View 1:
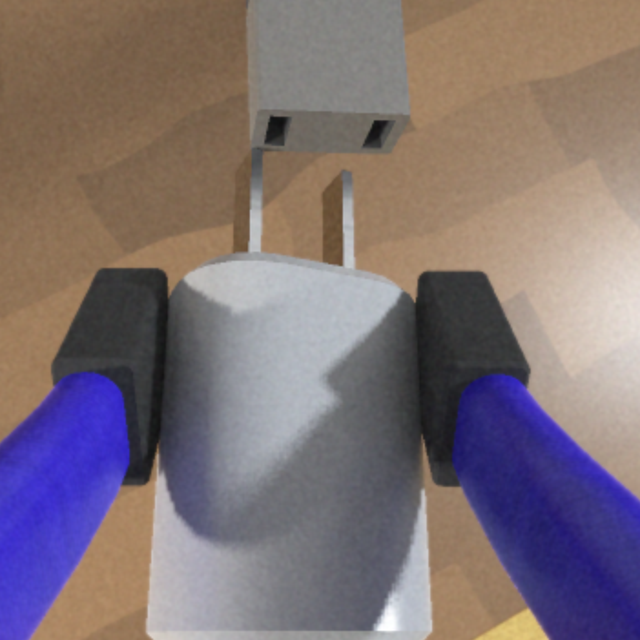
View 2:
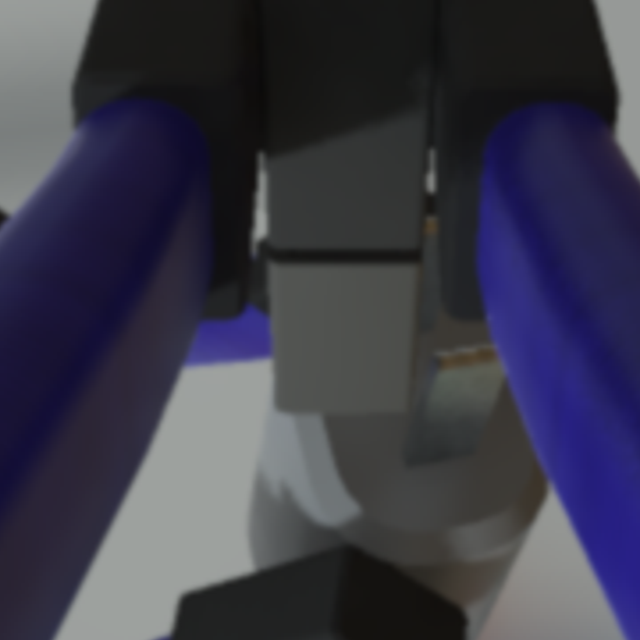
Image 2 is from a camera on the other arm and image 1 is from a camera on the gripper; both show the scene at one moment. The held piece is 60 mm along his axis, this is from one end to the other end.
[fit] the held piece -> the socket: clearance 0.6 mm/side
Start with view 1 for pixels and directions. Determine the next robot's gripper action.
Tilt the held piece's rear end 2° to the right and 7° further from the camera, pivoting on its tip. Twist it 15° anticlockwise, as seen from its rear end. Shift the held piece 4.6 mm to the right and 8.0 mm nearer to the camera. Then slide it straight in.
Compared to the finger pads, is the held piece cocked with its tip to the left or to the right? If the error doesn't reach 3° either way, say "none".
none
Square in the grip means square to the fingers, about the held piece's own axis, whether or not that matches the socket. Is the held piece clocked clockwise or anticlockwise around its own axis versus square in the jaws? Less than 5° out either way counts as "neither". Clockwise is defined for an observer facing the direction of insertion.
clockwise
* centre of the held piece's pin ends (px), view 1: x=293, y=169
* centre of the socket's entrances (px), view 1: x=328, y=133
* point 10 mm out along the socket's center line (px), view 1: x=332, y=208
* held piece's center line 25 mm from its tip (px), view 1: x=292, y=346
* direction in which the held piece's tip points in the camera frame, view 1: [0.00, -0.93, 0.36]
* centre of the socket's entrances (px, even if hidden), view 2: x=345, y=311
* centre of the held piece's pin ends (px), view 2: x=450, y=286
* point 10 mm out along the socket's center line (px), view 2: x=344, y=380
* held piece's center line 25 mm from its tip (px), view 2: x=405, y=429
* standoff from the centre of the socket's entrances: 1.0 mm
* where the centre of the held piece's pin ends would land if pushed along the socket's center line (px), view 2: x=451, y=279
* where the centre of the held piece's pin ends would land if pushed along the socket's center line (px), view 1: x=293, y=163
